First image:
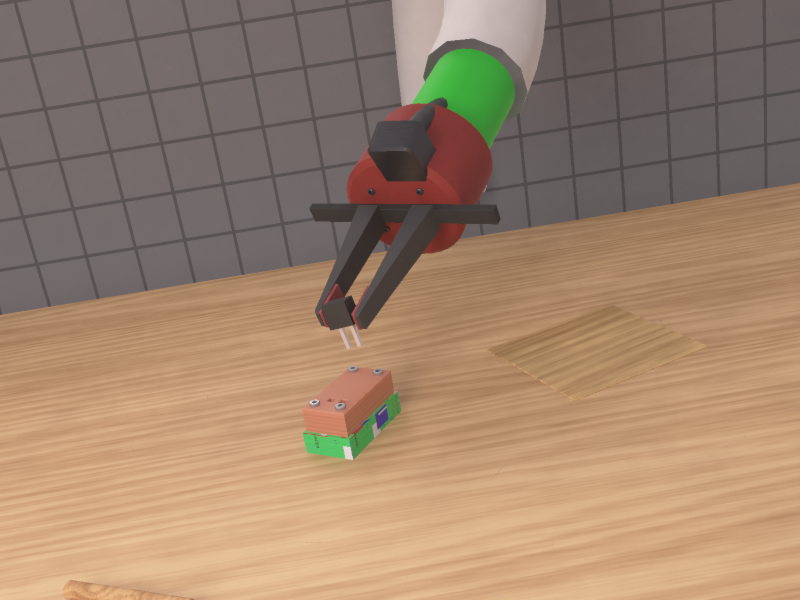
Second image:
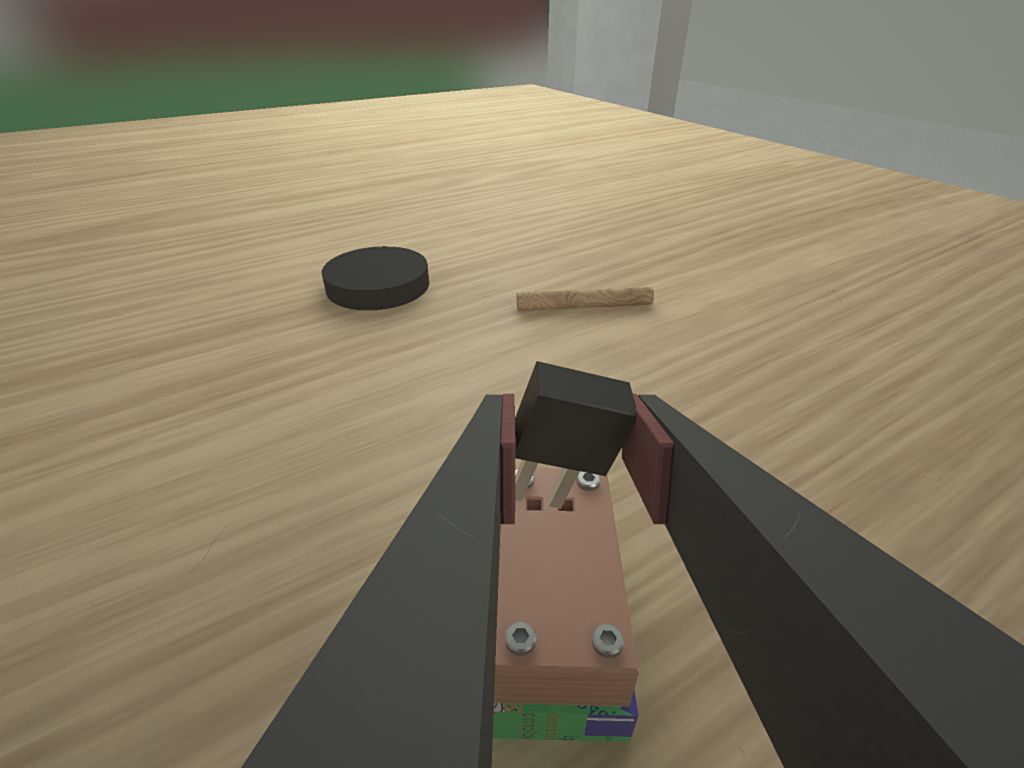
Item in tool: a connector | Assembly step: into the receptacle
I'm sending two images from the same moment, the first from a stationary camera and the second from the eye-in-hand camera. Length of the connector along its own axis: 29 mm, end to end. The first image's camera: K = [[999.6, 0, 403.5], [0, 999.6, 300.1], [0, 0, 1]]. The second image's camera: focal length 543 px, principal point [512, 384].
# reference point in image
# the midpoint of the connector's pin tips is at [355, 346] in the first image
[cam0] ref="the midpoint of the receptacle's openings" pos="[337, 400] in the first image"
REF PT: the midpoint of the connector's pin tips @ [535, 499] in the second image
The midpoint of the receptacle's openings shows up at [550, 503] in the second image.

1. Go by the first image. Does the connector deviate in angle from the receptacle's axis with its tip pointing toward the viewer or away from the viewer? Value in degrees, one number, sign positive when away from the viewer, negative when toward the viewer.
-10
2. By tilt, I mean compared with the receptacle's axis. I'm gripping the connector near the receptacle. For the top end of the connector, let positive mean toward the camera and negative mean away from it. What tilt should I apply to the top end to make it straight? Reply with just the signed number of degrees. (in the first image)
10
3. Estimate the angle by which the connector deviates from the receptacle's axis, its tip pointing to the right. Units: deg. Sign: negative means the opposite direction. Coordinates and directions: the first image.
12
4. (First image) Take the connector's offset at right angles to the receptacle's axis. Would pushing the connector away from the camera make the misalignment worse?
Yes
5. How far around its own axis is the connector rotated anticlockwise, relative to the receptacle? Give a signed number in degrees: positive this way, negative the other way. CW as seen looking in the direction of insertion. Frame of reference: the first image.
1
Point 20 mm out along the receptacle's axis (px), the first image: [331, 369]
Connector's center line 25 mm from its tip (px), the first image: [338, 307]
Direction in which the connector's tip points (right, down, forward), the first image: [0.37, 0.91, 0.21]
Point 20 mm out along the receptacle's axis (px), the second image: [553, 445]
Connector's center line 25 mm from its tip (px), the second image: [578, 405]
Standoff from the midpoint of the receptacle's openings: 24.6 mm
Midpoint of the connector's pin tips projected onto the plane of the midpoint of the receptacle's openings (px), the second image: [532, 574]
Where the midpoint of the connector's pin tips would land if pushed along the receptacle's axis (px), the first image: [361, 384]
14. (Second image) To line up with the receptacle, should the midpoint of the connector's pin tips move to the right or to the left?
Right
